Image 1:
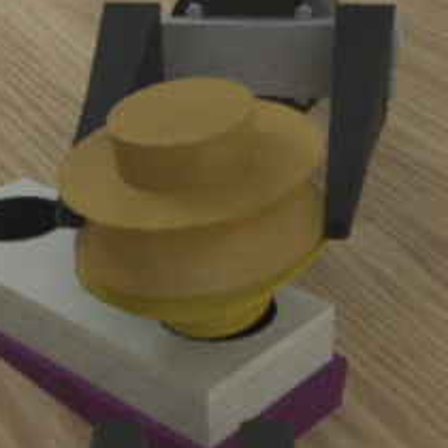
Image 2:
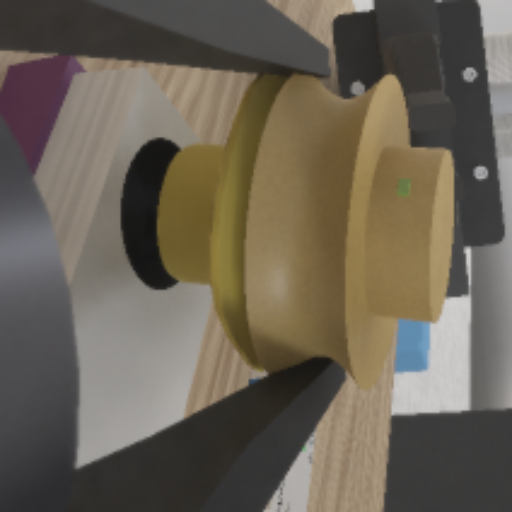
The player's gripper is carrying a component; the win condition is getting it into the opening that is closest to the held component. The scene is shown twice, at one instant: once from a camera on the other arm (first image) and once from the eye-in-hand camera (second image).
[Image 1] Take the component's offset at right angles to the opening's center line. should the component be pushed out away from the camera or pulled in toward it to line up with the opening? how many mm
pushed out away from the camera, 3.2 mm

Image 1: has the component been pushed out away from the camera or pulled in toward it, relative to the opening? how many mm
pulled in toward the camera, 3.2 mm

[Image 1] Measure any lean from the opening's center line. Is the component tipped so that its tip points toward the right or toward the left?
Its tip points toward the right.

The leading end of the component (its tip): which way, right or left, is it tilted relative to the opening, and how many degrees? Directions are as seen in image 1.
Right, 7°

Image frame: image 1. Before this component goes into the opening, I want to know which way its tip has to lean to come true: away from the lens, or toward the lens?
Toward the lens

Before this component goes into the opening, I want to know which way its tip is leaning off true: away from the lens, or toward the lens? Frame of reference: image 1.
Away from the lens

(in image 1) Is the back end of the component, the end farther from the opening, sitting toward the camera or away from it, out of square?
Toward the camera
